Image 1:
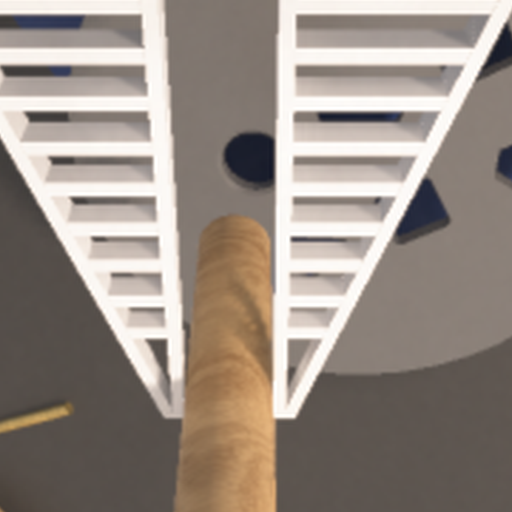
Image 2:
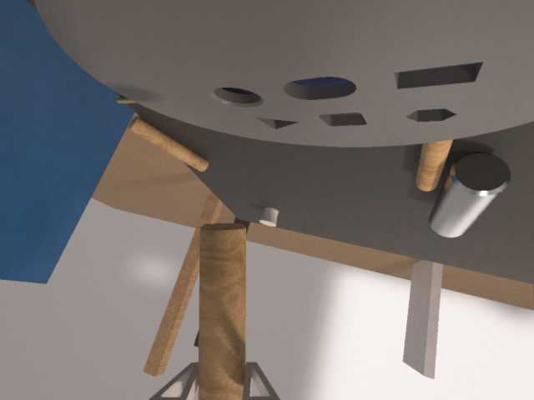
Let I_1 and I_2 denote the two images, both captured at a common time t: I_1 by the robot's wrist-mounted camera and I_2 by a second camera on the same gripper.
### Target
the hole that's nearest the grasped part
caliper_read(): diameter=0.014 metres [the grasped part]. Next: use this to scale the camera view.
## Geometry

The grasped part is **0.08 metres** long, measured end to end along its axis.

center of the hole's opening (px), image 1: [253, 163]
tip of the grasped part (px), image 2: [223, 224]
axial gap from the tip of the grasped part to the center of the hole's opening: 40.2 mm
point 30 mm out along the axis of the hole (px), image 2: [227, 191]

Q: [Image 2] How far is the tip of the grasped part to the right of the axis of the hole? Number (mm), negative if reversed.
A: -0.3

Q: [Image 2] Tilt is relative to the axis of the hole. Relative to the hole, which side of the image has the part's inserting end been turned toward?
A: Left
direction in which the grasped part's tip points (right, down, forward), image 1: [0.00, -0.63, 0.78]
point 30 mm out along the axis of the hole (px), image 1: [239, 234]
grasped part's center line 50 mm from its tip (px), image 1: [228, 413]
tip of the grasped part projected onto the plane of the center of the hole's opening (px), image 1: [254, 146]

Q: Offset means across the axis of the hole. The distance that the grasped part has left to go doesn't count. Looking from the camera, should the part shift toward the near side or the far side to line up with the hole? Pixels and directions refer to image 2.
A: Far side
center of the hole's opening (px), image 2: [237, 98]
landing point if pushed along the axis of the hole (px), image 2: [236, 93]

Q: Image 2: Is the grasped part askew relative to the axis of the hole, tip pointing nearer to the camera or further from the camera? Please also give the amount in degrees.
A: further, 3°

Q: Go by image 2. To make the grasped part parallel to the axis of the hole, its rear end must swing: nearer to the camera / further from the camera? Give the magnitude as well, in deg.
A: further, 3°
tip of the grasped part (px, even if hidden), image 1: [234, 243]

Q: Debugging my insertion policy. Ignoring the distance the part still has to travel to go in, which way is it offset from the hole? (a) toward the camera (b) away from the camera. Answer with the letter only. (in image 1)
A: a

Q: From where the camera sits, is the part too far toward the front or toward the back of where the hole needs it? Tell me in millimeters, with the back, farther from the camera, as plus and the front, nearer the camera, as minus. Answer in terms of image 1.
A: -4.4 mm
